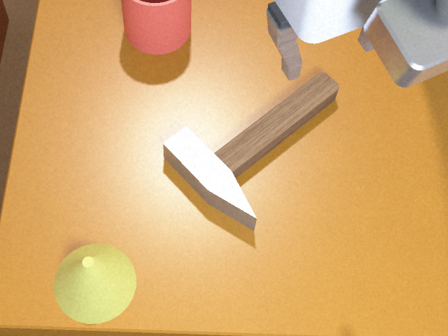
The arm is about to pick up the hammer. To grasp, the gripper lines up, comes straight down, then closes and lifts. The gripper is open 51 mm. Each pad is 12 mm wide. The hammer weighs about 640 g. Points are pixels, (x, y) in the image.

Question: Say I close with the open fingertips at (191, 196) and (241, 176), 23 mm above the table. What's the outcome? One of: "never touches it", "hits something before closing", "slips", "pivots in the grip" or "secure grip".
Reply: secure grip
